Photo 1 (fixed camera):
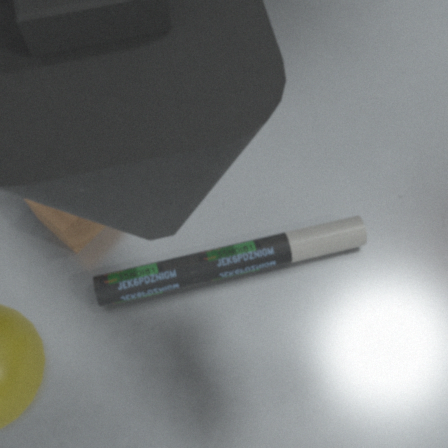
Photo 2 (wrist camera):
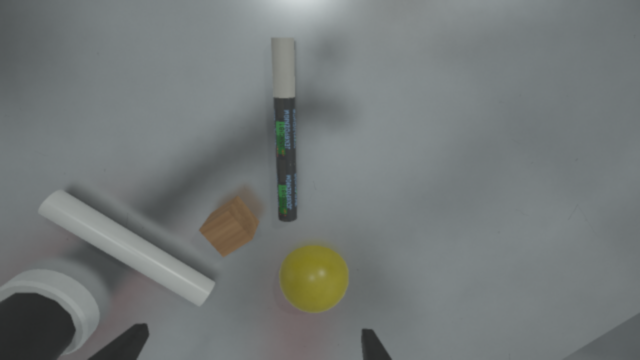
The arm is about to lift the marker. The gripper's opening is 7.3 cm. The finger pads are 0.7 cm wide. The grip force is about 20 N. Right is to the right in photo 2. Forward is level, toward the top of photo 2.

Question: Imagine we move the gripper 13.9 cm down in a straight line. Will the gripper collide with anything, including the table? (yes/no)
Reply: no
